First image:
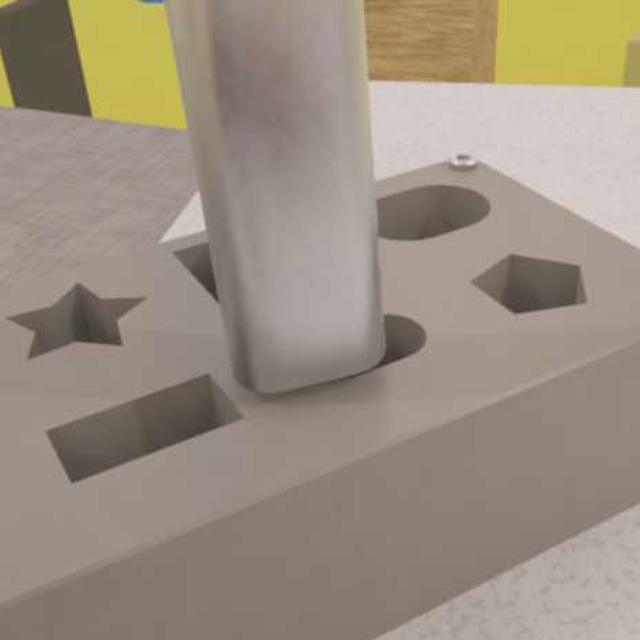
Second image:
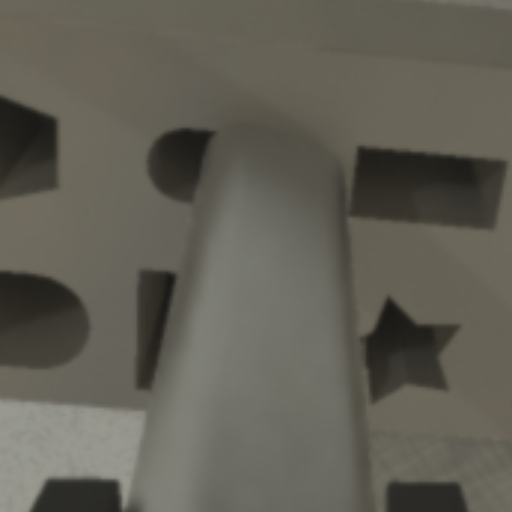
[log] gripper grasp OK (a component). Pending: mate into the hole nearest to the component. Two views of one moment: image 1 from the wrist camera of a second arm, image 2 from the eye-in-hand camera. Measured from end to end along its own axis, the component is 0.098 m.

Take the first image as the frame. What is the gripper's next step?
Roll the component 13 degrees counterclockwise, as seen from its rear end. Move the component 8 mm right and 7 mm to the far side. Then slide it straight in.

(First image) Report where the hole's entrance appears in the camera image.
(356, 347)

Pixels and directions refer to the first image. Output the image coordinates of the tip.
(309, 358)

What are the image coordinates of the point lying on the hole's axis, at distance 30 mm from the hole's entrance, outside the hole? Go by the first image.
(348, 181)

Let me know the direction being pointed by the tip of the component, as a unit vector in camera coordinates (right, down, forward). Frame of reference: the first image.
[0.07, 0.81, 0.58]

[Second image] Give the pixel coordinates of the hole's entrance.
(218, 169)

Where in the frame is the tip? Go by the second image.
(275, 169)

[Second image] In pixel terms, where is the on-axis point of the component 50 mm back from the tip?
(265, 333)

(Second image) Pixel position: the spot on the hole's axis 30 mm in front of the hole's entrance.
(198, 248)

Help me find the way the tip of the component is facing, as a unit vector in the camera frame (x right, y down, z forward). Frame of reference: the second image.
[-0.03, -0.46, 0.89]

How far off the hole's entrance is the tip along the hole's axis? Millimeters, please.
3 mm

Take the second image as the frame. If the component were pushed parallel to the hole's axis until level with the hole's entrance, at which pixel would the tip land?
(275, 162)

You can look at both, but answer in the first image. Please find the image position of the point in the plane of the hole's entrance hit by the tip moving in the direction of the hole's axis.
(310, 373)

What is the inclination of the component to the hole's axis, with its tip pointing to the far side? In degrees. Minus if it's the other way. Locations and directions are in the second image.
-1
